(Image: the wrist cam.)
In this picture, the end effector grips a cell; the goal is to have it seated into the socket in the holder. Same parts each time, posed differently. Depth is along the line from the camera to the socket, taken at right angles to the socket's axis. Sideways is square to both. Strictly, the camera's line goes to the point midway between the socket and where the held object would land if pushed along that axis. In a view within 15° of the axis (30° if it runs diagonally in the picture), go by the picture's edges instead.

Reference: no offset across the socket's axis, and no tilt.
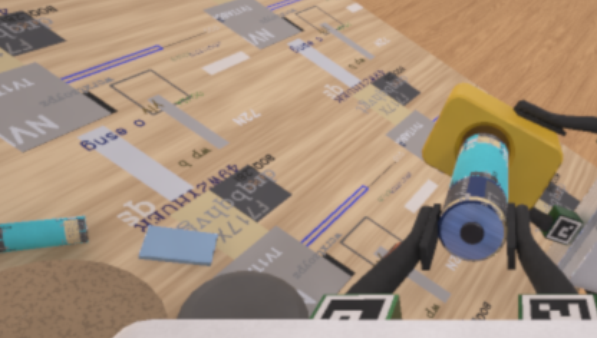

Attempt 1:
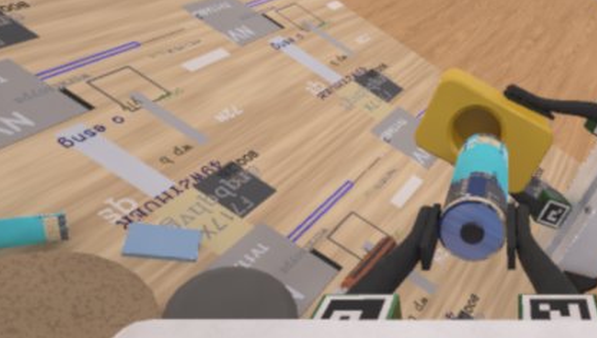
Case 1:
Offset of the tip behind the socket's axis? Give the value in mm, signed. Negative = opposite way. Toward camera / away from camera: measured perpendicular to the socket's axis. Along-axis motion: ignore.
6
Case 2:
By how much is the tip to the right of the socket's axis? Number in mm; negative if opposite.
4
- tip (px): [483, 157]
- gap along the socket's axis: 15 mm

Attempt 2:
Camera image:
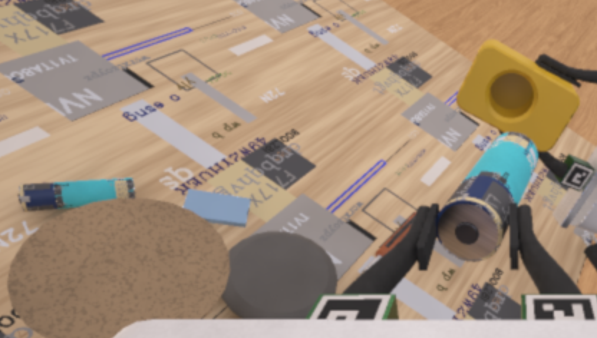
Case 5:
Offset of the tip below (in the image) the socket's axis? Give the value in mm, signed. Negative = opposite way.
14
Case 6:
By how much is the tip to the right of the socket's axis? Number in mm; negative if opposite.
1
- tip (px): [513, 155]
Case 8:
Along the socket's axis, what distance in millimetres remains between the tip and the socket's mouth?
Can't tell exactly from nearly end-on: roughly 44 to 70 mm. A look from the side would help.

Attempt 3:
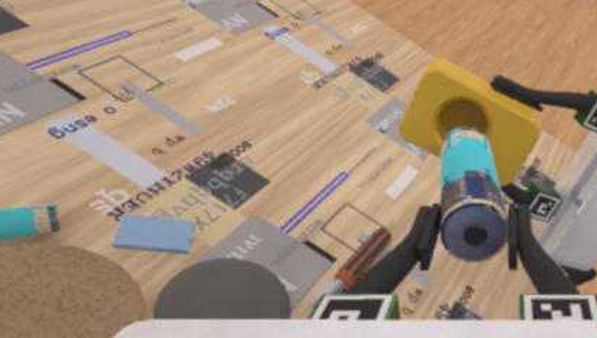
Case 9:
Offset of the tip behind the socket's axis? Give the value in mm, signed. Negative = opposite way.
6
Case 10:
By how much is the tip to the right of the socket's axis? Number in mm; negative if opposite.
3
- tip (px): [465, 149]
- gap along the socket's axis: 13 mm

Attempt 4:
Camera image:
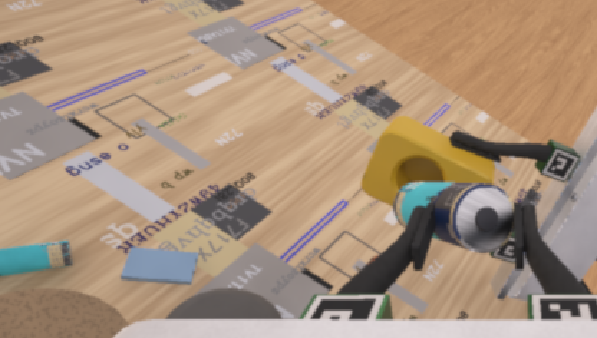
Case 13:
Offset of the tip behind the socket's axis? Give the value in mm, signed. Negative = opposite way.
0
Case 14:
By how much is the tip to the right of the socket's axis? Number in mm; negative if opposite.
4
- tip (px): [417, 206]
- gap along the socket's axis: 24 mm

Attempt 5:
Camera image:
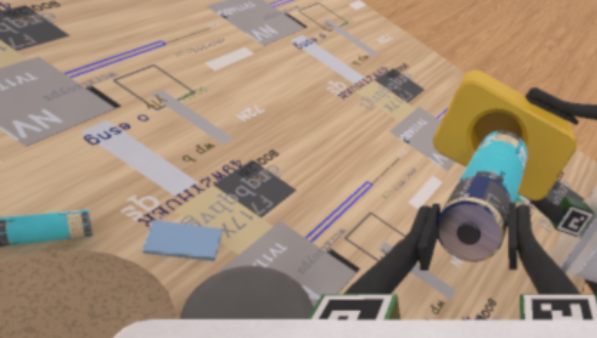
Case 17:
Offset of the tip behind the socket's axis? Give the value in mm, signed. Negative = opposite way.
4
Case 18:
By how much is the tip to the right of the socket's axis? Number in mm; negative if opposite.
3
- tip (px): [502, 154]
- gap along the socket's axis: 7 mm

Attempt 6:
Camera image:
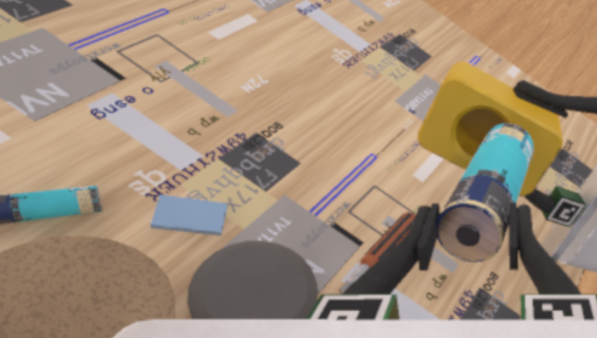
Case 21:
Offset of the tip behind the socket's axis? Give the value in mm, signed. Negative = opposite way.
1
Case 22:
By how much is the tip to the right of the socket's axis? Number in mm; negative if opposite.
12
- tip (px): [508, 146]
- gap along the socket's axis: 5 mm

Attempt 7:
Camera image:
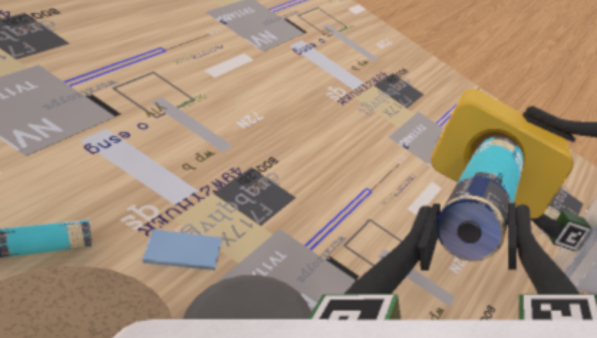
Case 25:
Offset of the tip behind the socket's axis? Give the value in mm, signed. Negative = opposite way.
-1
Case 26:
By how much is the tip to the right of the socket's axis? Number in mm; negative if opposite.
2
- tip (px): [498, 160]
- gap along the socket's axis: 5 mm
